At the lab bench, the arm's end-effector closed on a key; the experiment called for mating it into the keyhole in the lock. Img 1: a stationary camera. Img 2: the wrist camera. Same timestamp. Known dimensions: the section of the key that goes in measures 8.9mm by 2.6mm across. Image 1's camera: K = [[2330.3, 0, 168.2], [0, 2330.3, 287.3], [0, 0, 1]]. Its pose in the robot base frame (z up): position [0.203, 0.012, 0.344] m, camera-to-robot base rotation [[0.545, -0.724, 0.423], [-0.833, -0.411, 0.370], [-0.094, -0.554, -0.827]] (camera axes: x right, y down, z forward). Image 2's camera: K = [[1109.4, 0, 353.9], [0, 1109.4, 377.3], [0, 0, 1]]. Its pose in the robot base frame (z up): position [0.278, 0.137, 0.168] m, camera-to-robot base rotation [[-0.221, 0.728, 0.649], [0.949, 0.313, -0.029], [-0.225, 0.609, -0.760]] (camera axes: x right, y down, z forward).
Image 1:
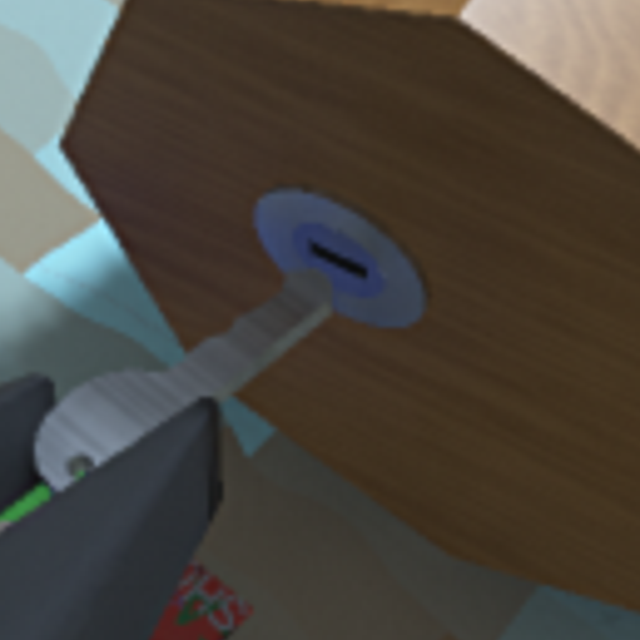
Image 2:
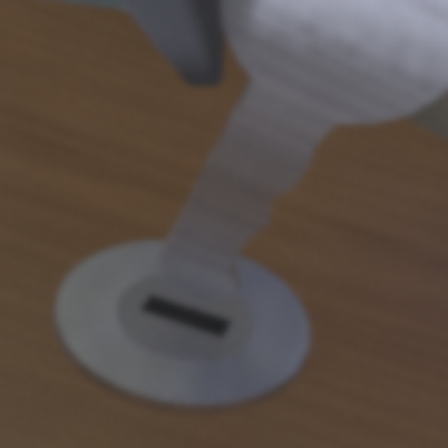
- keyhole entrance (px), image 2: (186, 315)
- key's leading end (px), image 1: (324, 279)
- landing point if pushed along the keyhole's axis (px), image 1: (338, 260)
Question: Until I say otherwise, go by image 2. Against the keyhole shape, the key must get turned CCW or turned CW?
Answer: CW
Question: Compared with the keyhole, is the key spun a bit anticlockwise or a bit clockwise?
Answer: anticlockwise
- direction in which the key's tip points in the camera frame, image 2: [-0.47, 0.62, 0.63]
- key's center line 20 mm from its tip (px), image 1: (217, 365)
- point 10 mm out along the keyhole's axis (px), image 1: (301, 313)
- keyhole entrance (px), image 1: (338, 260)
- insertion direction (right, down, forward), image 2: [-0.22, 0.73, 0.65]
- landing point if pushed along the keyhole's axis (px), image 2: (185, 316)
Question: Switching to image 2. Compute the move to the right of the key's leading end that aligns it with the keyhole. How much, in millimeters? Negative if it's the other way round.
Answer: 0
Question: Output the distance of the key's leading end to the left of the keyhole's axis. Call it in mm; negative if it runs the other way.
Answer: 0
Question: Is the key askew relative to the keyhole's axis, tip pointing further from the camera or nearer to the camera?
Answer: further
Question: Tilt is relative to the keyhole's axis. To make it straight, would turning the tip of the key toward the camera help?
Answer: Yes
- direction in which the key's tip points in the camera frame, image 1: [0.75, -0.59, 0.31]
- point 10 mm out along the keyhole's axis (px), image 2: (198, 241)
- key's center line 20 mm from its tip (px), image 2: (268, 149)
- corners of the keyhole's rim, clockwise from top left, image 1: (308, 240), (367, 267), (368, 281), (309, 253)
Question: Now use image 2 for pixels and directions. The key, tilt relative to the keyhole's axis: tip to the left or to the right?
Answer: left
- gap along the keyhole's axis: 4 mm
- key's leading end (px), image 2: (190, 290)
